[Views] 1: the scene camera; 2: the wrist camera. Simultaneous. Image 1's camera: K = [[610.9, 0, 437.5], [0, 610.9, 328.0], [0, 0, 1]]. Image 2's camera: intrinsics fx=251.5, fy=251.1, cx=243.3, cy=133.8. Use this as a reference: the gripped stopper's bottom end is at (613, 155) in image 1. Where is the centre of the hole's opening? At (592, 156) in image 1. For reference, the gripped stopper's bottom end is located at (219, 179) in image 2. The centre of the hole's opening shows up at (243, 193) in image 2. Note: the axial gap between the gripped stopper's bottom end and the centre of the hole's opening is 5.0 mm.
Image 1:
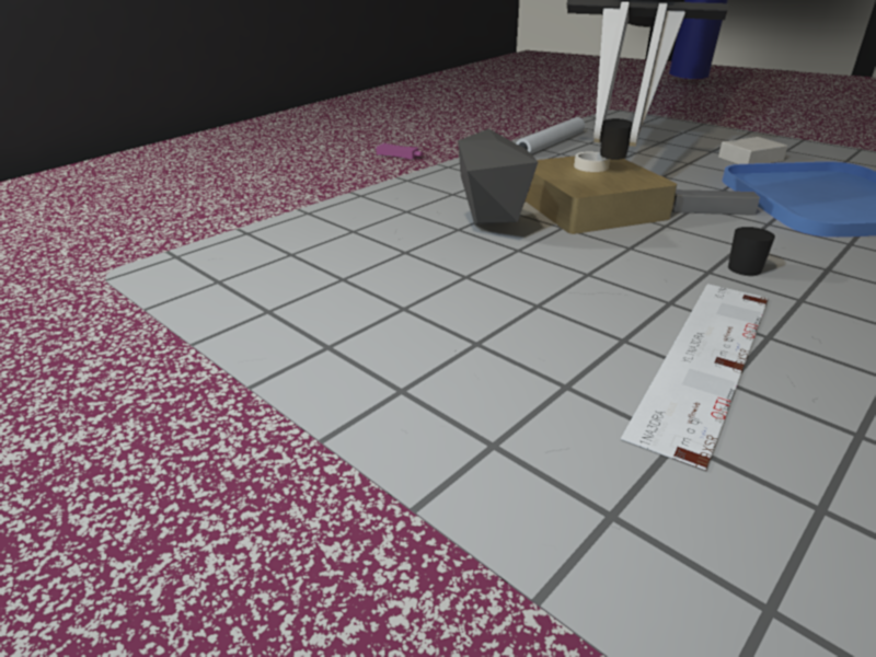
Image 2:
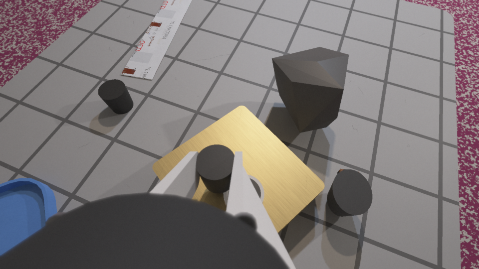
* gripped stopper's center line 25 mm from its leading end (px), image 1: (618, 123)
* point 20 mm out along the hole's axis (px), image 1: (595, 131)
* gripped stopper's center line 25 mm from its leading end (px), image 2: (215, 161)
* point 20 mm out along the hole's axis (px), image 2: (244, 183)
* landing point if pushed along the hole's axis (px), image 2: (219, 181)
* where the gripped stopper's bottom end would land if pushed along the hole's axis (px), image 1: (612, 161)
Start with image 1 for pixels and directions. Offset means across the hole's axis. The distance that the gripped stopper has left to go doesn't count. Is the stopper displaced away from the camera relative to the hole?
No
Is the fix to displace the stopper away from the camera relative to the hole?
Yes
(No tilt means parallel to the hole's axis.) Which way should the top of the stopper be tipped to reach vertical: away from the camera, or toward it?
away
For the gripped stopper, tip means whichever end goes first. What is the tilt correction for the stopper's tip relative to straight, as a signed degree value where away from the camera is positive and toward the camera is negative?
-5°
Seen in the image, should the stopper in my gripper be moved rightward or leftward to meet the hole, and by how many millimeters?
Leftward, 16.1 mm
